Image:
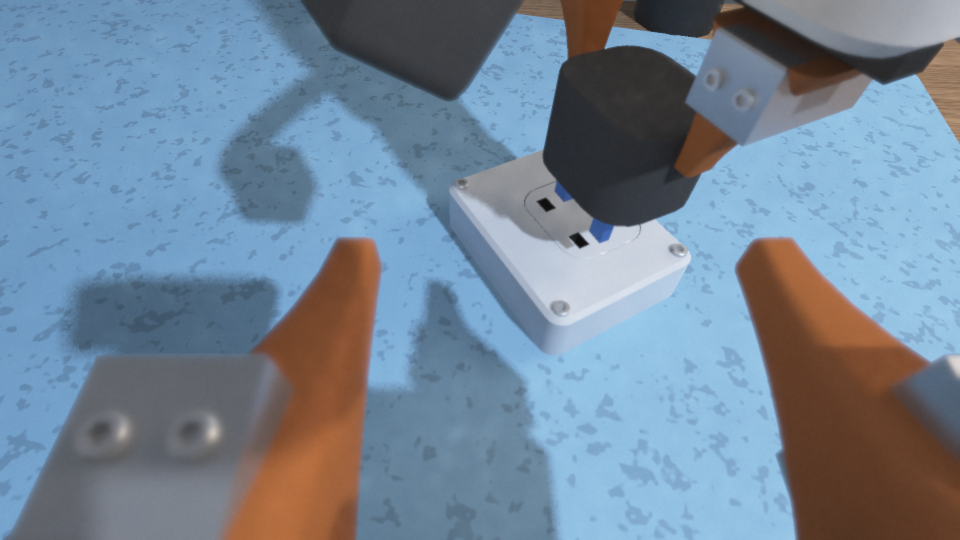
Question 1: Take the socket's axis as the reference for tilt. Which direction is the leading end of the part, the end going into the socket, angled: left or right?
left
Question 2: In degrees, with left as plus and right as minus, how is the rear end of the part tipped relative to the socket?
-2°
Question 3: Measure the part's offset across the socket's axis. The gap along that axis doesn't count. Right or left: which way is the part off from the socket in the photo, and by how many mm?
Right, 6.7 mm
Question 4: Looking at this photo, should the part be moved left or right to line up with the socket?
It should be moved left.
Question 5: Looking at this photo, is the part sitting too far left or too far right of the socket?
It's sitting too far right.
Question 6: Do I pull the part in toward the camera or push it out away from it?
Push it out away from the camera, 9.6 mm.
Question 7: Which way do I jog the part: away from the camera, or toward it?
away
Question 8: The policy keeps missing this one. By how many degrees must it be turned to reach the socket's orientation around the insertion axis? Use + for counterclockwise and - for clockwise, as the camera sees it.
2°
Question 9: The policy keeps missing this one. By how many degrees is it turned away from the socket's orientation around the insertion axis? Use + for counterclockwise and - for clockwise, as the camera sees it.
-2°
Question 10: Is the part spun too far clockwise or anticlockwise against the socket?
clockwise
